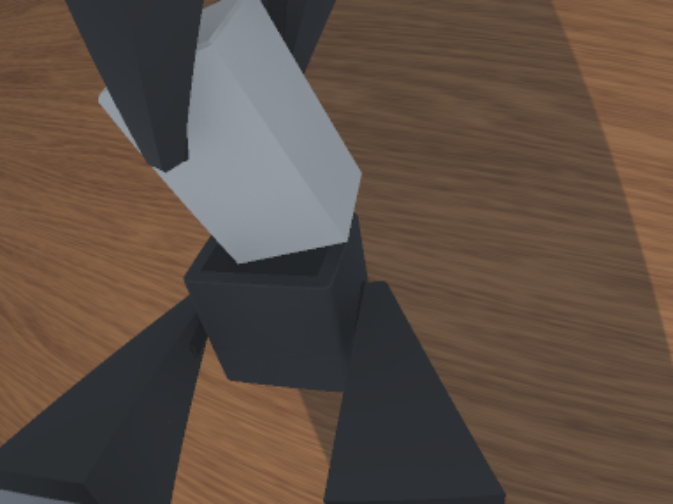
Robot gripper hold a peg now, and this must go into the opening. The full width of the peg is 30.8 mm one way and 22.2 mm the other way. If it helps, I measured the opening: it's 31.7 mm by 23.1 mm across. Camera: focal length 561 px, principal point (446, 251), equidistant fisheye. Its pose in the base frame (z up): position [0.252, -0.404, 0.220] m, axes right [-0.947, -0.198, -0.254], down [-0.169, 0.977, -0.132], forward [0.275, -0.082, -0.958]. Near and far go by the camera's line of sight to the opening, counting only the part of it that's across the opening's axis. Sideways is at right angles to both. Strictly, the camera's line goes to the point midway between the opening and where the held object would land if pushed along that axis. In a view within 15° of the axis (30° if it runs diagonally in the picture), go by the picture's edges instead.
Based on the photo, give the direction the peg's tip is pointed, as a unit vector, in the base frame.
[-0.21, 0.47, -0.86]
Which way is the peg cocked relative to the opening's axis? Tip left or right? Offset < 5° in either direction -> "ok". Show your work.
Tip at (300, 220)
30 mm back along its center line: (235, 130)
If it were straight, that would be at (277, 108)
The difference has a component of 46.3 px left
At about 4.56 px/mm, that's 46.3 / 4.56 = 10.2 mm
Its rear end leans asin(10.2 / 30) = 20° that way, so its tip points right
Answer: Right
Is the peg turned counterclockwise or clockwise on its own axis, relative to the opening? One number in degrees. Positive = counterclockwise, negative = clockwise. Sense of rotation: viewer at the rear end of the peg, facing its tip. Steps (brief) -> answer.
Across its tip, its midline runs from (253, 231) to (353, 208)
Matched to the opening, that would run from (254, 230) to (353, 208)
So it's rolled about 1° counterclockwise
Answer: 1
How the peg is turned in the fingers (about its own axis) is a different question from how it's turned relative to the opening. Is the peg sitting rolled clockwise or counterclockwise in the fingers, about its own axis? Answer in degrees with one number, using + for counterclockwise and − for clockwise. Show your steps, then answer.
Across its tip, its midline runs from (253, 231) to (353, 208)
Square in the fingers, that would run from (259, 220) to (348, 220)
So it's rolled about 15° counterclockwise
Answer: 15
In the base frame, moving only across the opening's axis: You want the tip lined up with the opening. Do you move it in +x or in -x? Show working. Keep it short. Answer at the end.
Move right ≈ -8.8 mm, along [-0.77, -0.45, -0.46]
Move away from the camera ≈ 2.9 mm, along [0.64, -0.54, -0.55]
x: -8.8 × -0.77 + 2.9 × 0.64 = 8.6 mm
Answer: +x
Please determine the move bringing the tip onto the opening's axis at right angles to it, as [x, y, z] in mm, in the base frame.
[8.6, 2.4, 2.4]
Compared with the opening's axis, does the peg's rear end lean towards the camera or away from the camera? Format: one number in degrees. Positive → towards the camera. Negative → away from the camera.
5
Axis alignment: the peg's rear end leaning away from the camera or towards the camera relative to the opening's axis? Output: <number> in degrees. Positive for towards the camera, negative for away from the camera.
5
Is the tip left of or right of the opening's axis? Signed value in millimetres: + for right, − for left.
8.8
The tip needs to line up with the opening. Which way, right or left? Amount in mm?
8.8 mm left
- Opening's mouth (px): (271, 244)
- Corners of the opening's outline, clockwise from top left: (234, 218), (340, 219), (317, 276), (200, 270)
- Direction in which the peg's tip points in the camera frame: [0.32, 0.61, 0.73]
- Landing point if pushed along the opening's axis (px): (306, 242)
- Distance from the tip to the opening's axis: 9.2 mm
